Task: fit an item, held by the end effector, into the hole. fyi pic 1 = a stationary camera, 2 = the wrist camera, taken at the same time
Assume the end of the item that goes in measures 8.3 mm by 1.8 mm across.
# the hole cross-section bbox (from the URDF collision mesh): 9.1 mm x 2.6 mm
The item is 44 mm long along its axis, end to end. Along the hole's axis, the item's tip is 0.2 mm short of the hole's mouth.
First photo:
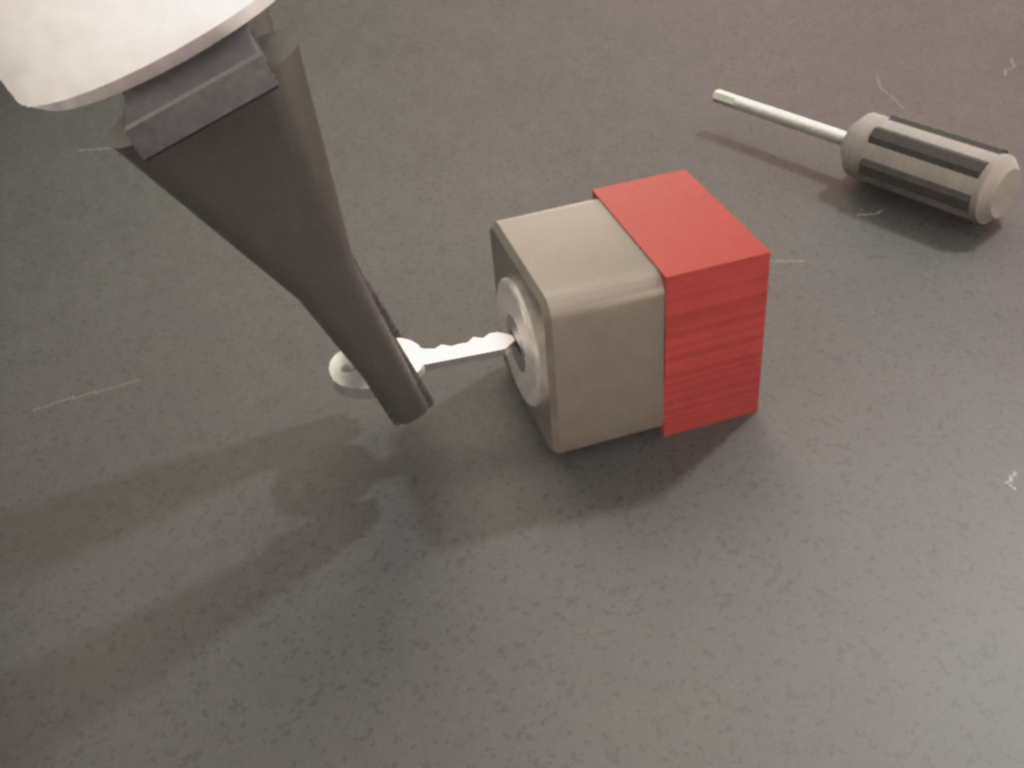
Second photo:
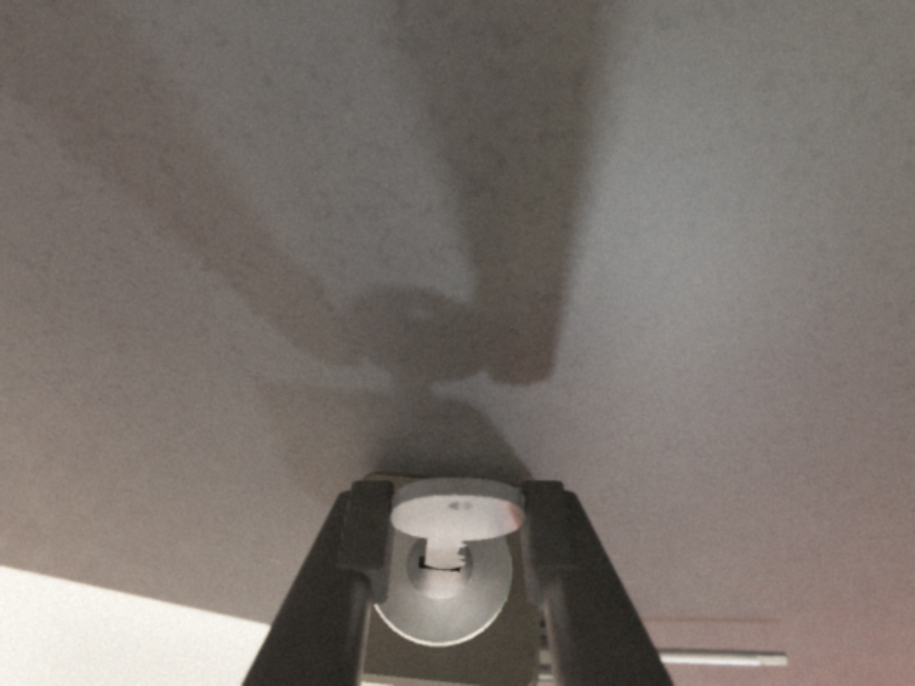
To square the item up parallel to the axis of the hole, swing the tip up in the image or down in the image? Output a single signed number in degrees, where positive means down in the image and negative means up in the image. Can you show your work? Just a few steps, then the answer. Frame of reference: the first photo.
Tip at (513, 341)
30 mm back along its center line: (389, 365)
If it were straight, that would be at (391, 371)
The difference has a component of 6.5 px up in the image
At about 4.29 px/mm, that's 6.5 / 4.29 = 1.5 mm
Its tail end leans asin(1.5 / 30) = 3° that way, so its tip points down in the image
=> -3

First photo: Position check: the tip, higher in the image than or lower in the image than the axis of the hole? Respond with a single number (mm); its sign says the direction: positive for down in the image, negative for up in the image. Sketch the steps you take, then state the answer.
Tip at (513, 341), hole at (516, 343)
Gap along the axis ≈ 0.2 mm
Pushed straight in, it lands at (514, 340)
Its miss has a component of 2.5 px up in the image
Scale that way ≈ 4.2 px/mm
Offset = 2.5 / 4.2 = 0.6 mm
=> -0.6

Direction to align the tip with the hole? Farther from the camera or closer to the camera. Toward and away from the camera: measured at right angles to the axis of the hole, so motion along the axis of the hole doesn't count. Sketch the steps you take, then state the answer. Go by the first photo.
The first photo: tip at (513, 341), hole at (516, 343)
The second photo: tip at (444, 564), hole at (439, 564)
Let g be the gap along the axis, d the offset away from the first photo's camera, and s the offset downward in the first photo
s ≈ -0.6 mm
In the first photo it looks 0.4 mm out along the axis: 0.98 g + 0.2 d = 0.4
In the second photo it looks 1.0 mm across the axis (right is positive): 0.87 d - 0.49 s = 1.0
Solving: g = 0.2 mm, d = 0.8 mm
=> closer

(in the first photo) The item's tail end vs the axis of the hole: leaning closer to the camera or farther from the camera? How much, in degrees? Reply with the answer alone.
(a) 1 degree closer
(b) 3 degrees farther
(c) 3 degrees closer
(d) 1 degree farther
b

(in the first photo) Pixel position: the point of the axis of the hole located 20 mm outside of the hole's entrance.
(434, 363)

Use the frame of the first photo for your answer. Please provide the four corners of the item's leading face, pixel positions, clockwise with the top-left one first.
(512, 335), (514, 340), (515, 346), (513, 341)

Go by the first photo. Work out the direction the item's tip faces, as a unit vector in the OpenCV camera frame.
[0.97, -0.19, 0.15]

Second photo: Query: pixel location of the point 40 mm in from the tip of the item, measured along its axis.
(461, 496)

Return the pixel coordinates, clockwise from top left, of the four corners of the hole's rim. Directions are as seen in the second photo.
(419, 555), (461, 559), (460, 572), (417, 568)

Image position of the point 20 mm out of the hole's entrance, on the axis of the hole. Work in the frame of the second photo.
(439, 532)

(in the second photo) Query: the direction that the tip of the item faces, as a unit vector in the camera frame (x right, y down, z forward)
[-0.09, 0.58, 0.81]

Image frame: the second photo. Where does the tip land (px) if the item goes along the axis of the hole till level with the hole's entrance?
(444, 564)

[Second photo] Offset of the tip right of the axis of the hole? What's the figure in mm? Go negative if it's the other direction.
1.0

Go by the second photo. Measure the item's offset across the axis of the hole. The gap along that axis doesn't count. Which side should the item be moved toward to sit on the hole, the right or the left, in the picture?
left

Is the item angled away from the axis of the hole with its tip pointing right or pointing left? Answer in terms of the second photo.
left
